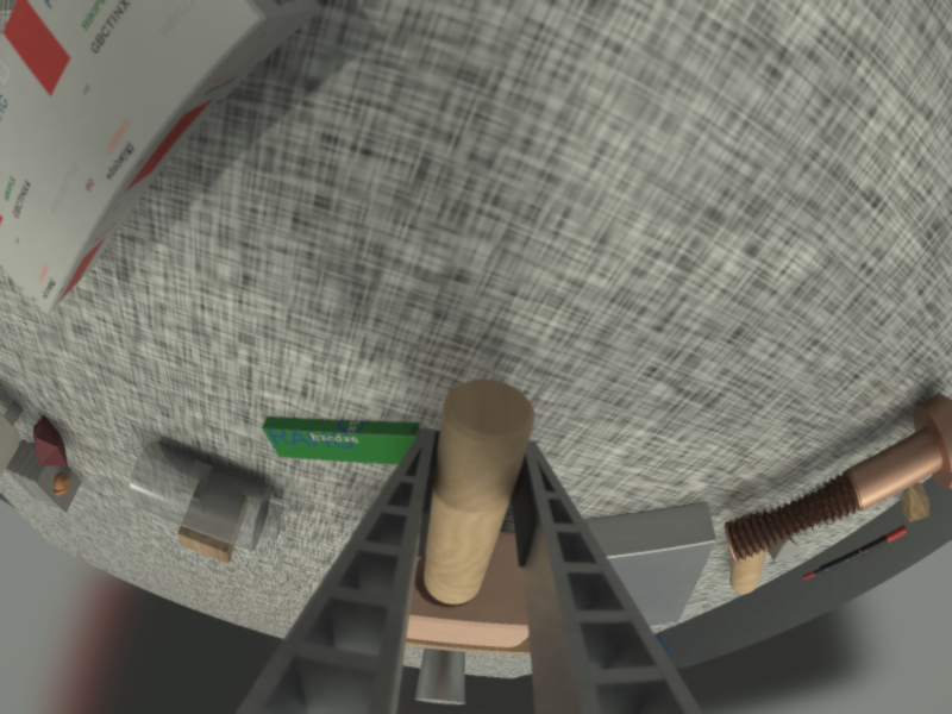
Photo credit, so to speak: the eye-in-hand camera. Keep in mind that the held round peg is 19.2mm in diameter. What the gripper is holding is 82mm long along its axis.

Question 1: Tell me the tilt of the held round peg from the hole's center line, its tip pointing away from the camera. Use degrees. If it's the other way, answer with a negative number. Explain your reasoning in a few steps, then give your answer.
If it were straight, the held round peg would be seen about 19° from end-on
It's seen about 26° from end-on
Its tail end leans 26 - 19 = 7° farther from the camera, so its tip points closer to the camera
Final answer: -7

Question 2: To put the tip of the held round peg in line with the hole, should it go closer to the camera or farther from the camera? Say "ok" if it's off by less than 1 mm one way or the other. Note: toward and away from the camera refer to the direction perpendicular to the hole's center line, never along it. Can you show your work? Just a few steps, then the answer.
Tip at x=452, y=579, hole at x=447, y=575
Gap along the axis ≈ 9.6 mm
Pushed straight in, it lands at x=450, y=588
Its miss has a component of 11.9 px closer to the camera
Scale that way ≈ 2.57 px/mm
Offset = 11.9 / 2.57 = 4.6 mm
Final answer: farther
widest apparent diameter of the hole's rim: 67 px
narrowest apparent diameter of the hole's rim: 60 px
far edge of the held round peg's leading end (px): x=457, y=559
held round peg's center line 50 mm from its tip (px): x=471, y=496
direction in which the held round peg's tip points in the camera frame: [-0.13, 0.79, 0.60]
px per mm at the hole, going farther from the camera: 2.5
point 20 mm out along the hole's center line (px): x=452, y=555
